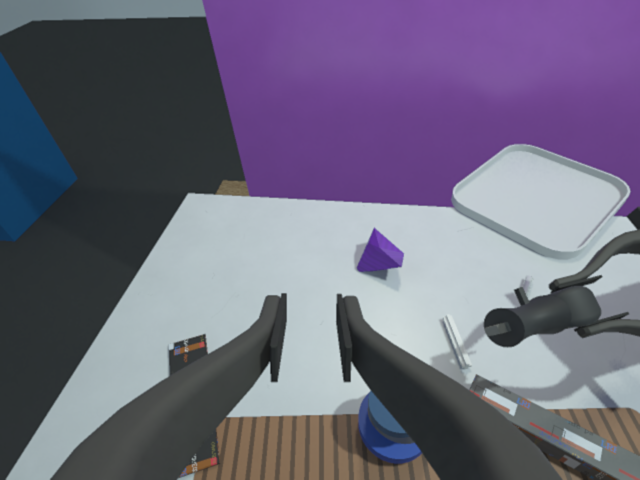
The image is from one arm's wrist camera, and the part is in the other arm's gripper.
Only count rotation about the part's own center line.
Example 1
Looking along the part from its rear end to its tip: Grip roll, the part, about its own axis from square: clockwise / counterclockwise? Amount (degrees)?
Counterclockwise, 12 degrees

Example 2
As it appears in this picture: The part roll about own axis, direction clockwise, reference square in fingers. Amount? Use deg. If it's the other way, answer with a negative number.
12
